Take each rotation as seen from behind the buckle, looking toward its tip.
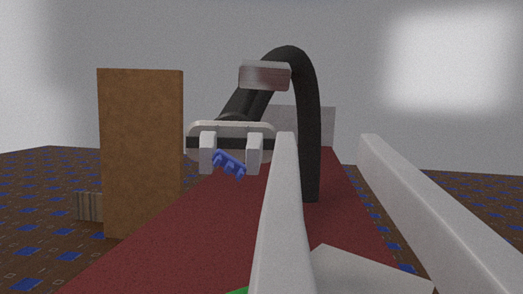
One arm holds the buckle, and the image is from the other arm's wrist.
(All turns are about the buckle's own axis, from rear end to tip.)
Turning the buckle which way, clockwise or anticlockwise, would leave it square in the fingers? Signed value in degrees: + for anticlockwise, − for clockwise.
-32
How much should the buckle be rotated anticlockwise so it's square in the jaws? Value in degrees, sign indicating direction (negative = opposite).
-32
